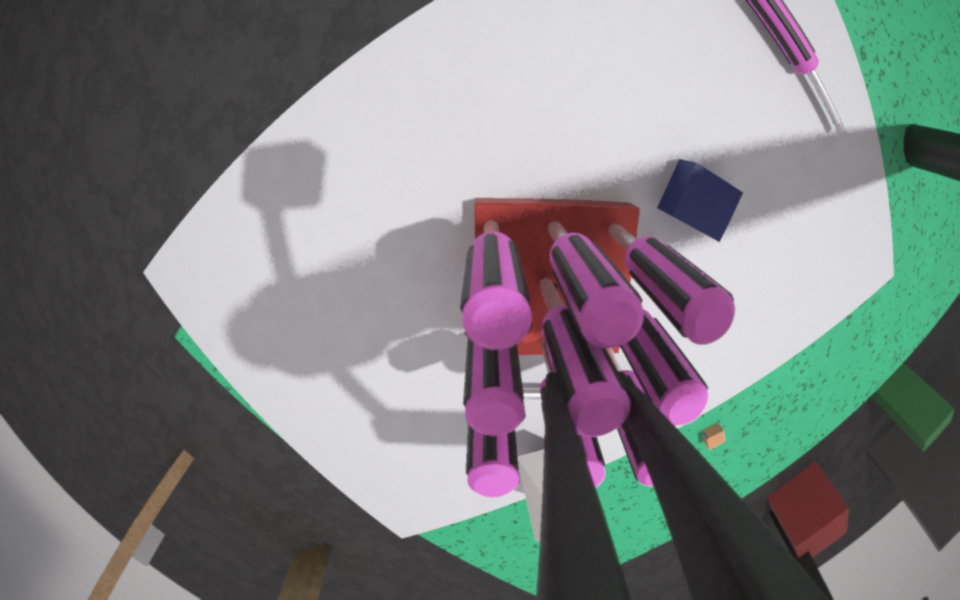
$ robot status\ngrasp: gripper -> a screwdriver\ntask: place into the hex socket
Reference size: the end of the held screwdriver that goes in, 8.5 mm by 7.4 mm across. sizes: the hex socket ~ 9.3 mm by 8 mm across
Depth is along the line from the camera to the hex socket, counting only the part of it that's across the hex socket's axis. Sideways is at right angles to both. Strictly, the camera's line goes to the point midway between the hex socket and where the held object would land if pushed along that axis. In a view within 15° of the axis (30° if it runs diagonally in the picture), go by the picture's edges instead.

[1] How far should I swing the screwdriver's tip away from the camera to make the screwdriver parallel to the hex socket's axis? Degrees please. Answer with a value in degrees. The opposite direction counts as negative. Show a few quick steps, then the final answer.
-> If it were straight, the screwdriver would be seen about 24° from end-on
It's seen about 21° from end-on
Its rear end leans 24 - 21 = 3° nearer to the camera, so its tip points further from the camera
So: -3
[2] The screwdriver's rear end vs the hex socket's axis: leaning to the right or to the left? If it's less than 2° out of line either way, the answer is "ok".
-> ok
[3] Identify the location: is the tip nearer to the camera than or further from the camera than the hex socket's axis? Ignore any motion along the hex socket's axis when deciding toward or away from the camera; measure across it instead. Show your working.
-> Tip at (545, 283), hex socket at (550, 288)
Gap along the axis ≈ 3.0 mm
Pushed straight in, it lands at (545, 281)
Its miss has a component of 8.3 px nearer to the camera
Scale that way ≈ 1.46 px/mm
Offset = 8.3 / 1.46 = 5.7 mm
So: Nearer
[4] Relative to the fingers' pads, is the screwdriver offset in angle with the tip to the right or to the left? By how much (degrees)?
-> 0°
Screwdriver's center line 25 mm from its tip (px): (552, 298)
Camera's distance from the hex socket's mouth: 25.3 cm
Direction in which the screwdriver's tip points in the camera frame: [0.01, -0.37, 0.93]
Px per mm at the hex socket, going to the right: 1.6
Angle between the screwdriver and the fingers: 0°
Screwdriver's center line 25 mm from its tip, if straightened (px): (551, 300)
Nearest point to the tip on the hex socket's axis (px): (551, 290)
